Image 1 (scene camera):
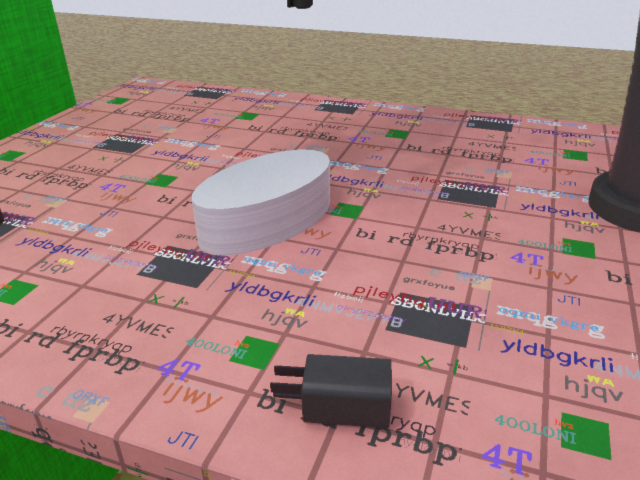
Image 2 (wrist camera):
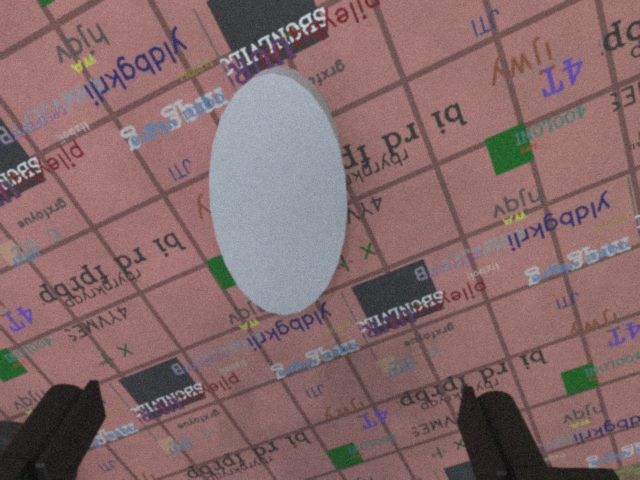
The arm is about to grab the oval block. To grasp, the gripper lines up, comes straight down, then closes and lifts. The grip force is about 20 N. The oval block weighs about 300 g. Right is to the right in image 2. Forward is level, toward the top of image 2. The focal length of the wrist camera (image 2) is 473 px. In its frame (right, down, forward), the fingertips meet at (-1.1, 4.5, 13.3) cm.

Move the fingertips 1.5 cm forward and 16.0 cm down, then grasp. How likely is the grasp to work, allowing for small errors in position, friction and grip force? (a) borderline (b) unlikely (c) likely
a
